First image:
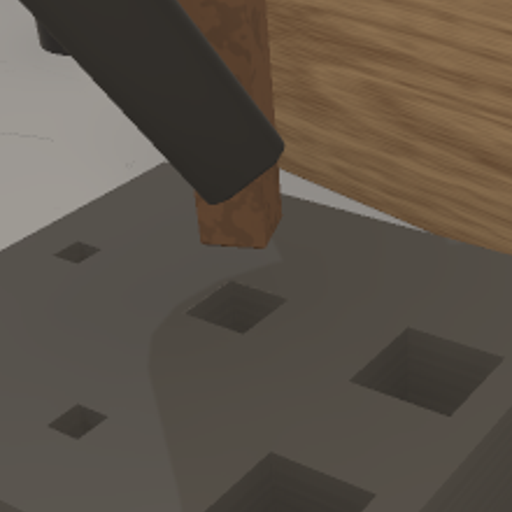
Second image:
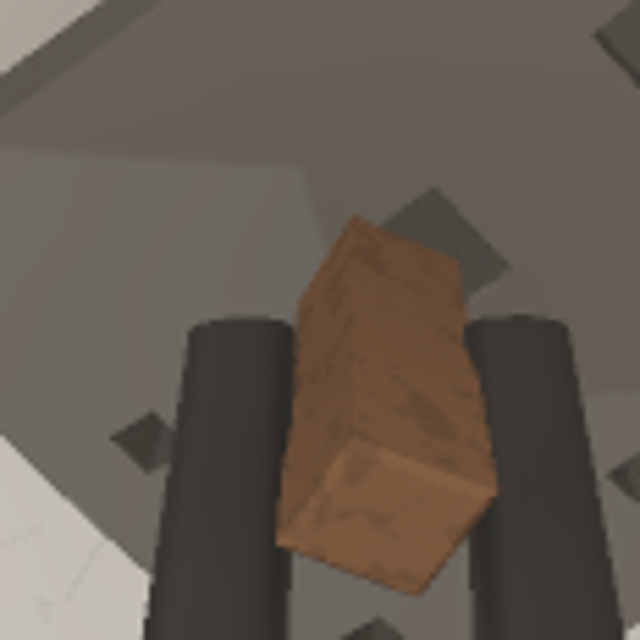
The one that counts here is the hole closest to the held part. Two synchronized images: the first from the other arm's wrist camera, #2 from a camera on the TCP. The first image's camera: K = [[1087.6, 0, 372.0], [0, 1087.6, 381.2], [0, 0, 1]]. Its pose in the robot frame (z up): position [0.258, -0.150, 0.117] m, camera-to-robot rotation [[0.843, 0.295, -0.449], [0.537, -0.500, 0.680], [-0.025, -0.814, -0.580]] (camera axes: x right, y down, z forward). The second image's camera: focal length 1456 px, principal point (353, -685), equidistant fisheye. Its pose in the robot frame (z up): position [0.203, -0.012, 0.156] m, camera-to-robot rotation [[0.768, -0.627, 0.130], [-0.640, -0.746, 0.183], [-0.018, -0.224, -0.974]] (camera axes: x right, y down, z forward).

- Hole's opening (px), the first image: (236, 305)
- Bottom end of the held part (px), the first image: (242, 233)
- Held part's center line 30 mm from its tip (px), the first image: (219, 8)
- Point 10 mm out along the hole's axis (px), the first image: (229, 240)
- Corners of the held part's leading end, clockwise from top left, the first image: (223, 217), (277, 221), (263, 249), (206, 245)
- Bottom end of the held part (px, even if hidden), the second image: (377, 279)
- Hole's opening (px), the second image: (425, 263)
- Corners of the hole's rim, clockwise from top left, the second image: (337, 256), (434, 187), (512, 268), (416, 336)
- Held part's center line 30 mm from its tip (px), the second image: (385, 482)
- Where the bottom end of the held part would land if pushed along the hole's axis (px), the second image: (377, 237)
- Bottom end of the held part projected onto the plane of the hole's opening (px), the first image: (248, 288)

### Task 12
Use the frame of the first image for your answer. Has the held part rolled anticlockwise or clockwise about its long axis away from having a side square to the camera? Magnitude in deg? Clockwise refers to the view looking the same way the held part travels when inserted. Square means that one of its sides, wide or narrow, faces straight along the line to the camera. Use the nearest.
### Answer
Clockwise, 18°

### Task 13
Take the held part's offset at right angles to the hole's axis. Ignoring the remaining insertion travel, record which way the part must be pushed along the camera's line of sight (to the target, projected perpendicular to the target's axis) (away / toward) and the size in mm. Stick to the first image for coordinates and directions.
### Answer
Toward, 4.2 mm

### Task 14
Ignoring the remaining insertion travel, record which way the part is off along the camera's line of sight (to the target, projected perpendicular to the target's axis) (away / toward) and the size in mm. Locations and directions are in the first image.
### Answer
Away, 4.2 mm

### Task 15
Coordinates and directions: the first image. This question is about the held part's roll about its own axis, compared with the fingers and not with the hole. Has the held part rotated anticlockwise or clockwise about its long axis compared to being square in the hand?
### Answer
Clockwise

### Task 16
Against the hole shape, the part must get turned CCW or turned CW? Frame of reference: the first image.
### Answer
CW

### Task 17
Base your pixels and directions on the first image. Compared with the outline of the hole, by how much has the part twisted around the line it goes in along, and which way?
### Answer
Anticlockwise, 22°.

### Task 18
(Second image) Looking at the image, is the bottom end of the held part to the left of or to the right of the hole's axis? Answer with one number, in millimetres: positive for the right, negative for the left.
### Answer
-3.8

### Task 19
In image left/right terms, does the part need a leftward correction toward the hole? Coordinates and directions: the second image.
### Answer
No
